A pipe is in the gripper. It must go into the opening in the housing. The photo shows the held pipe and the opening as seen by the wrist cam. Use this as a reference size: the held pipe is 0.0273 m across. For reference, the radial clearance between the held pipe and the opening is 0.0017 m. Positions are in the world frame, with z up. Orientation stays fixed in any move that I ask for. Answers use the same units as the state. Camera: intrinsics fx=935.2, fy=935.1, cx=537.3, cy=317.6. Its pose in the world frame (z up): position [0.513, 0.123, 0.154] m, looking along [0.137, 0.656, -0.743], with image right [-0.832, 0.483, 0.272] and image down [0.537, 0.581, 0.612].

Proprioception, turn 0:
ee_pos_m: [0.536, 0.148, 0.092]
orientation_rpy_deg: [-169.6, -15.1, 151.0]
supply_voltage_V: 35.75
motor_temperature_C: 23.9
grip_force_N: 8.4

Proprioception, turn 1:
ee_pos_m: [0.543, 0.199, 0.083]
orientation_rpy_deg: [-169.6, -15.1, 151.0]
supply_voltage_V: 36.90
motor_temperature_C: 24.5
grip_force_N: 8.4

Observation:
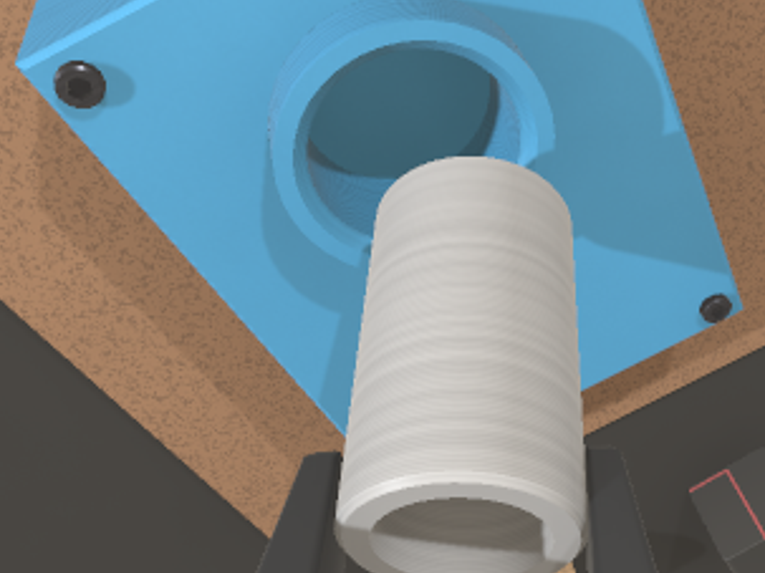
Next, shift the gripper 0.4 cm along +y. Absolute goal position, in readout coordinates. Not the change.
[0.543, 0.203, 0.083]
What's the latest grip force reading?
8.4 N
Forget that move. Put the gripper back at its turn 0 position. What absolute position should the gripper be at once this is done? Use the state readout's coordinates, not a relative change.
[0.536, 0.148, 0.092]
